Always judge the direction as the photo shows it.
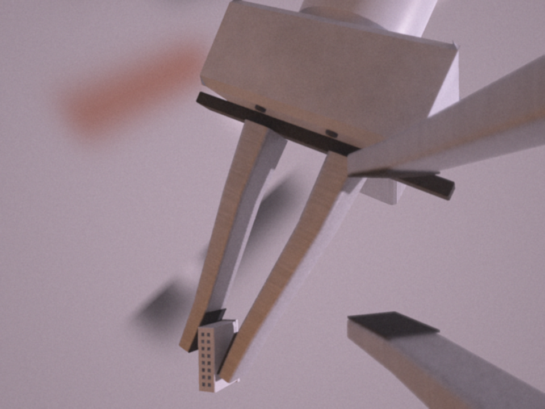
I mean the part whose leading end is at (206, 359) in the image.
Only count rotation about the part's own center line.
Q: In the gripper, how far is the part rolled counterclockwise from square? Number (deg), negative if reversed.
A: 29
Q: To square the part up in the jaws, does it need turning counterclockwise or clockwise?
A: clockwise
